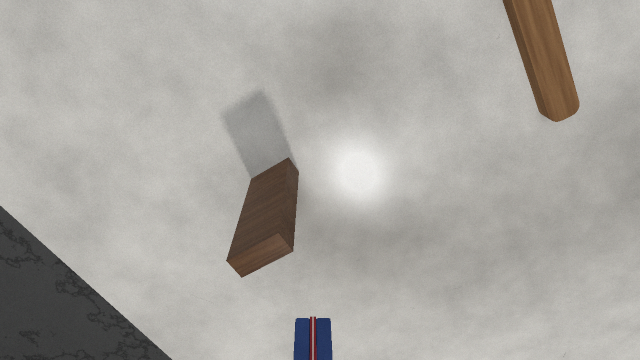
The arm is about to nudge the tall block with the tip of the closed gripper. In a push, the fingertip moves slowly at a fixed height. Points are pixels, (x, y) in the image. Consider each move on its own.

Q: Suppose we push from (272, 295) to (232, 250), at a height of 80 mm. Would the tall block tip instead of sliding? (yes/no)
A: yes

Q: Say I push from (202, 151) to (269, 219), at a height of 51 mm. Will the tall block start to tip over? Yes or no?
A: Yes
